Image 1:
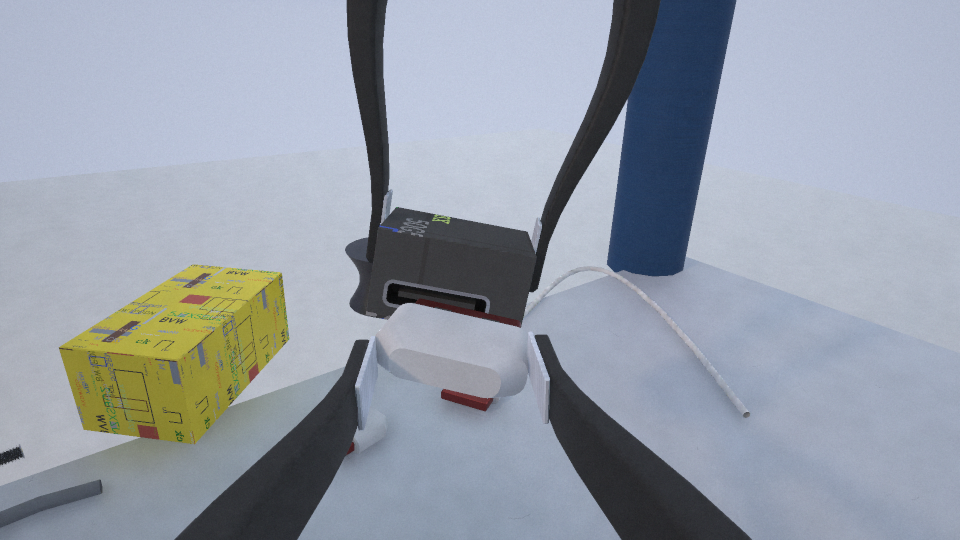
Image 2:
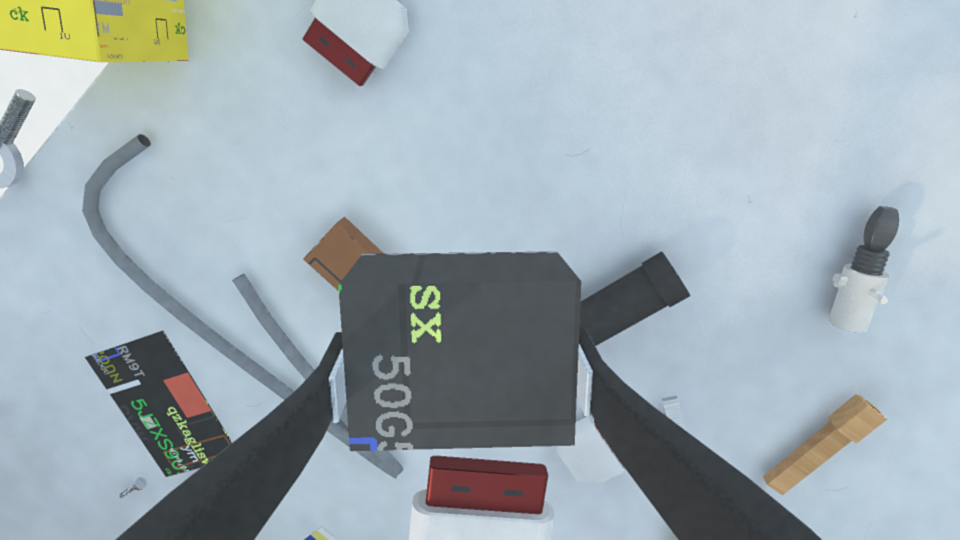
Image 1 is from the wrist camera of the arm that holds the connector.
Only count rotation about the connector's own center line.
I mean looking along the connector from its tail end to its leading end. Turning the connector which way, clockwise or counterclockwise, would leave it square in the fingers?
counterclockwise
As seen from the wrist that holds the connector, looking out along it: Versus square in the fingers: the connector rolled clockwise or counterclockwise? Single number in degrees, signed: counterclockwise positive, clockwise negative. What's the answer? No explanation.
-11
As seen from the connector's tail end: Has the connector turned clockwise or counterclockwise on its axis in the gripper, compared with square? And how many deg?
clockwise, 11°
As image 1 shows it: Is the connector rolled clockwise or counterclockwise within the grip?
clockwise
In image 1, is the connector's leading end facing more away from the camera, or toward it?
away
